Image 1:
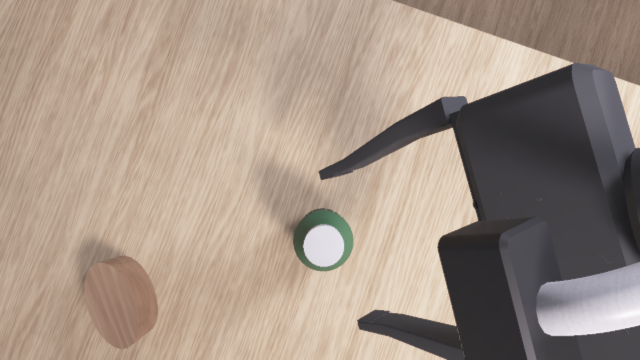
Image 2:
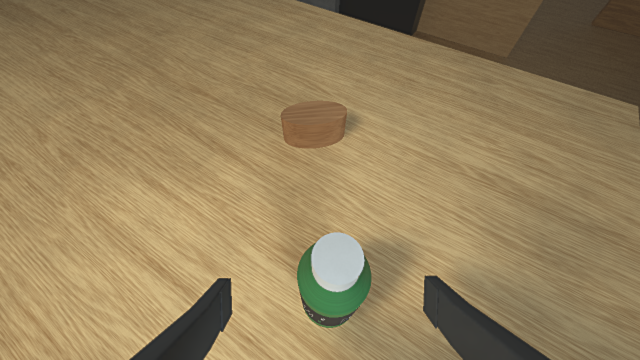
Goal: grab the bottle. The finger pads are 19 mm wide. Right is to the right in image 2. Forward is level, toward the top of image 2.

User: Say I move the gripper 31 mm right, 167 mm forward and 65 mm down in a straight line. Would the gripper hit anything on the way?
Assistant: No
